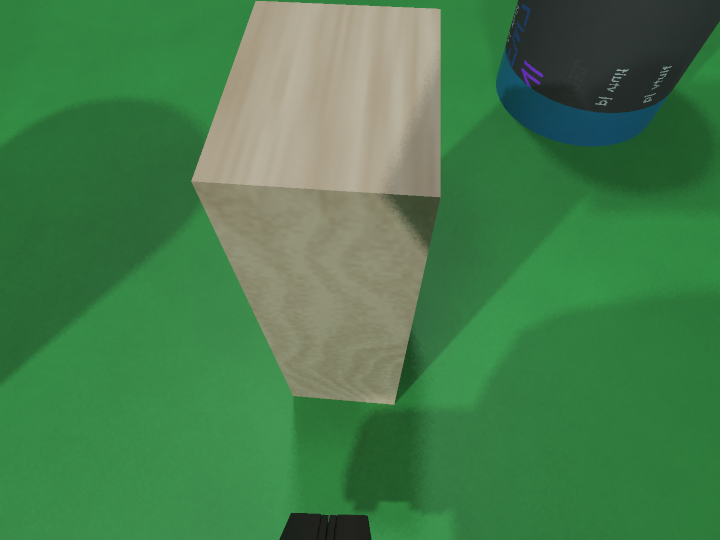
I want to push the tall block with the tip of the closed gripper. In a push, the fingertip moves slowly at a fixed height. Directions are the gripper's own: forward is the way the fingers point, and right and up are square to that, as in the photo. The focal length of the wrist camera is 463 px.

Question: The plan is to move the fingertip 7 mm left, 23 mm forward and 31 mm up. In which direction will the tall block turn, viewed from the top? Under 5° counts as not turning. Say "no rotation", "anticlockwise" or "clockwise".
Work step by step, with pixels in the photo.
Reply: The push goes from (328, 537) to (308, 349).
In the photo, it goes mostly up.
The center of mass is at (344, 260). Projected to the push's height, it's at (348, 313).
The push's line passes left of the center of mass.
Pushing up, left of the center of mass, turns it clockwise.
Answer: clockwise
